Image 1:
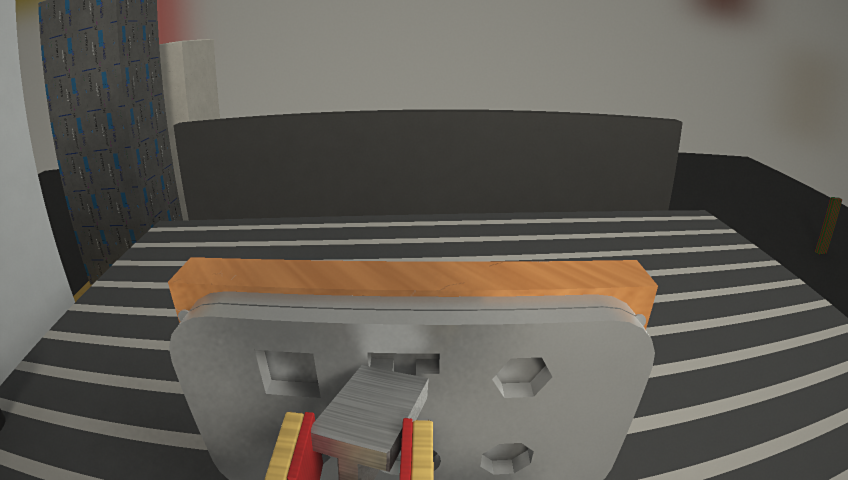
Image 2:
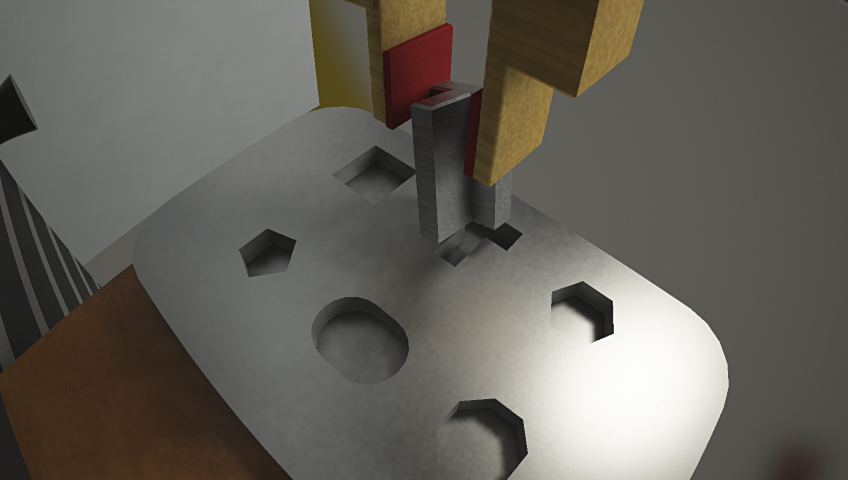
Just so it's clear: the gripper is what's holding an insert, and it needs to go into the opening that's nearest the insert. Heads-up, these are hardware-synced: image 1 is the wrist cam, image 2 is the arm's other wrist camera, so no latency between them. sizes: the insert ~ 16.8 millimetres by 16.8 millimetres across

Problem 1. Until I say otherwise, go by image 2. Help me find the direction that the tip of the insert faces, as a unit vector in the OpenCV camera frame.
[0.07, 0.85, 0.53]
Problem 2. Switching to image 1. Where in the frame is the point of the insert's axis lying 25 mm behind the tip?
(355, 461)
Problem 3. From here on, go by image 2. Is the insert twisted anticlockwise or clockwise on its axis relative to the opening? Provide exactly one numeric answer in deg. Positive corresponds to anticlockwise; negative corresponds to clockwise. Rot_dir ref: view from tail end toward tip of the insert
-1
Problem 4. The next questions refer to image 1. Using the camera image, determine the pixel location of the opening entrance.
(404, 379)
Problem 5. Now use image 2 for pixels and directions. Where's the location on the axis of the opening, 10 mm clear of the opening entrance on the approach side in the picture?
(473, 205)
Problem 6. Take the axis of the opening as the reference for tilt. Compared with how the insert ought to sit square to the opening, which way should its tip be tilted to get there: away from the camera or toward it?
Away from the camera
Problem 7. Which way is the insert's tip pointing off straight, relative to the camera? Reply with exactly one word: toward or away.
toward
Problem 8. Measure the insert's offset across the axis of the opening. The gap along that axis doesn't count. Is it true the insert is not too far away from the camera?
Yes
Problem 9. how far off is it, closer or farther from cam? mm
closer, 0.8 mm
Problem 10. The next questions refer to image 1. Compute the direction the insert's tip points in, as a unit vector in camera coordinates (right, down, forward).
[0.28, -0.21, 0.94]
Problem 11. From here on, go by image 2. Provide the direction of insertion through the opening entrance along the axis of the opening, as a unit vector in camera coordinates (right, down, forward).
[0.00, 0.64, 0.77]
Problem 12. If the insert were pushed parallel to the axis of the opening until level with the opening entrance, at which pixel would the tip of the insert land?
(454, 237)
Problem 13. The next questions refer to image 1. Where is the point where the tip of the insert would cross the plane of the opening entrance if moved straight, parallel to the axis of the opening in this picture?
(395, 386)
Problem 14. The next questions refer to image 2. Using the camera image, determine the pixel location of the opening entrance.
(469, 236)
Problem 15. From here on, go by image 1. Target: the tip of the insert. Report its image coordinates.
(394, 398)
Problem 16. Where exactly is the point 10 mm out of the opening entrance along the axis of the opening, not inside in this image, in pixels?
(402, 407)
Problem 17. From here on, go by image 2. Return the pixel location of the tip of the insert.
(455, 224)
